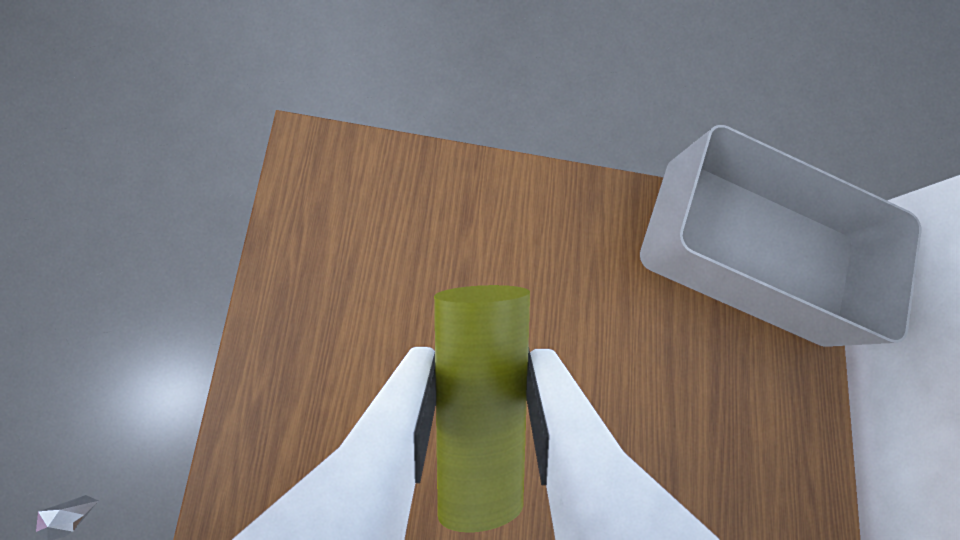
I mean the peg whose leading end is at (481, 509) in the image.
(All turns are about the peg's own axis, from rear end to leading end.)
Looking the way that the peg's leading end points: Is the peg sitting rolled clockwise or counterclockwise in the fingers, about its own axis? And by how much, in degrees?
19° counterclockwise

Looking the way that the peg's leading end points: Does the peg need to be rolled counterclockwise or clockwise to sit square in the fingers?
Clockwise

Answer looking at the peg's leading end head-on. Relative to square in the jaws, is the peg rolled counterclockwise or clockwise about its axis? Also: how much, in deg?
19° clockwise
